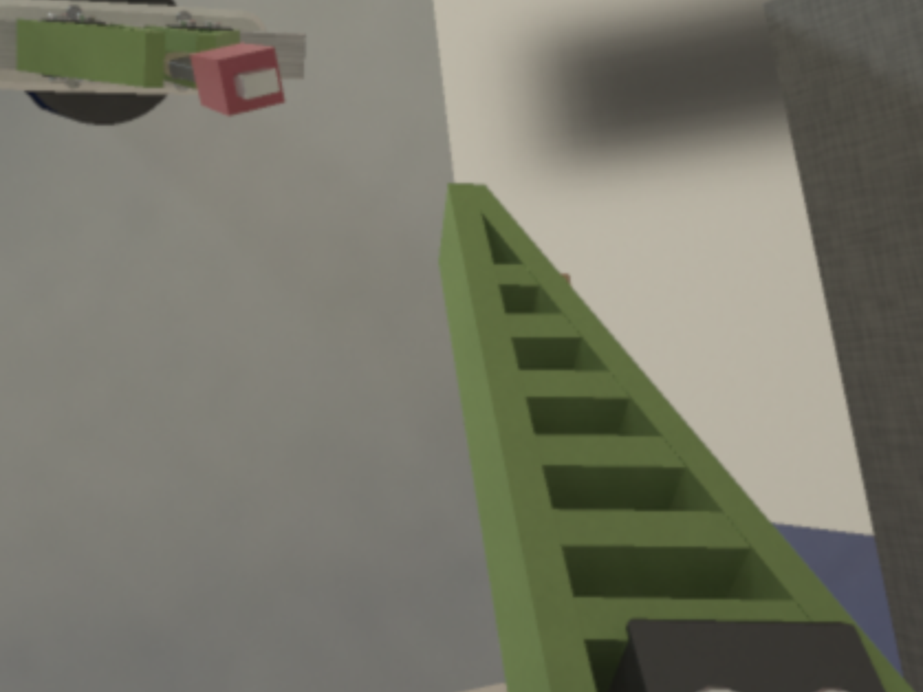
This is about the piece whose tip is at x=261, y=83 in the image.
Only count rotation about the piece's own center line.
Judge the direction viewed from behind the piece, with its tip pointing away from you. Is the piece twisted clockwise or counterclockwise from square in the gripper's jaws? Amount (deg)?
Clockwise, 15°
